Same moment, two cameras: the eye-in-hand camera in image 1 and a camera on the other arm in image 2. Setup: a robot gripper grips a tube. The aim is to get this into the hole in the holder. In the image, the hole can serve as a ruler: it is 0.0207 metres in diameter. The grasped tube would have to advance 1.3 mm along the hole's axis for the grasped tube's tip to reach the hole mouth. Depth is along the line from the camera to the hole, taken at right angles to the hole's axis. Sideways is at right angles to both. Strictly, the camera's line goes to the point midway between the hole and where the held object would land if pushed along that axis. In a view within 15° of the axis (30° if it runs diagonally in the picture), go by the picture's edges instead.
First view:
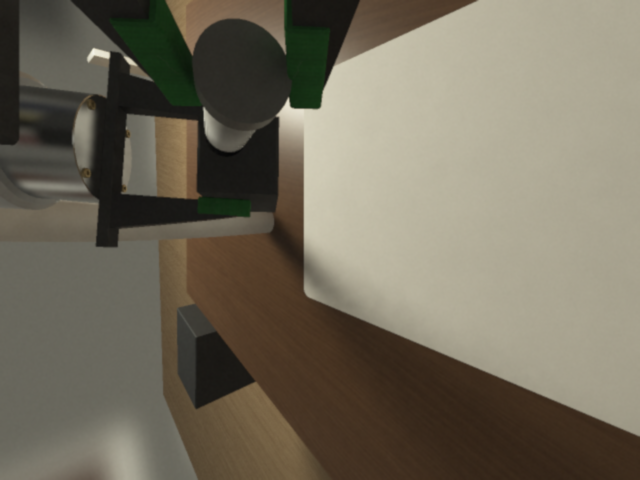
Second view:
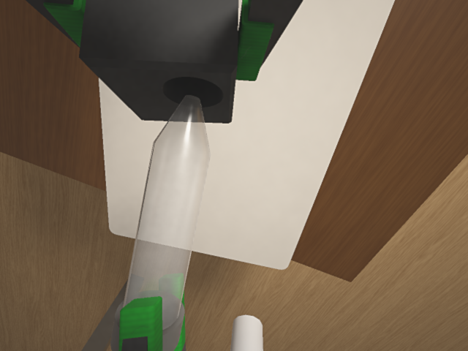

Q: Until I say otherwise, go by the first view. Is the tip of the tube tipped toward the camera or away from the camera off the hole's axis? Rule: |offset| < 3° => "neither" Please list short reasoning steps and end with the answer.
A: Tip at (225, 136)
50 mm back along its center line: (232, 112)
If it were straight, that would be at (204, 83)
The difference has a component of 33.0 px toward the camera
At about 2.83 px/mm, that's 33.0 / 2.83 = 11.7 mm
Its rear end leans asin(11.7 / 50) = 14° that way, so its tip points away from the camera
So: Away

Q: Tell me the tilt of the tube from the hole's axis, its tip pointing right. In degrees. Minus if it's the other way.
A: -7

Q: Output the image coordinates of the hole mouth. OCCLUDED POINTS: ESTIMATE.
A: (225, 137)

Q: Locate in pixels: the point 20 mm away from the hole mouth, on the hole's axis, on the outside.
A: (219, 120)

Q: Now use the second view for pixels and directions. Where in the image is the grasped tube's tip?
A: (192, 97)

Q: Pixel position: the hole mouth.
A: (193, 94)

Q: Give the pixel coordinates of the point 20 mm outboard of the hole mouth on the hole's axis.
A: (190, 150)

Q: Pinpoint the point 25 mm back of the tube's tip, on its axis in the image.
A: (179, 168)

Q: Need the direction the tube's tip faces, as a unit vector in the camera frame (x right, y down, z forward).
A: [0.20, -0.98, -0.06]

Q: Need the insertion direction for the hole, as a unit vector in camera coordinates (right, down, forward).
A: [0.02, -0.99, 0.13]

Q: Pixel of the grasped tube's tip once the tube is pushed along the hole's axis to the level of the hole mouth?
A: (193, 94)

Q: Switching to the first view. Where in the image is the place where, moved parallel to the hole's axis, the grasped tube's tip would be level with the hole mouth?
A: (225, 137)

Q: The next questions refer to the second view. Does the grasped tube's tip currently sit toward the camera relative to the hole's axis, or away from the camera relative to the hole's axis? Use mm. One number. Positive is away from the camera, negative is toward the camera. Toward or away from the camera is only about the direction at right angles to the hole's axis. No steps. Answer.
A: -0.1
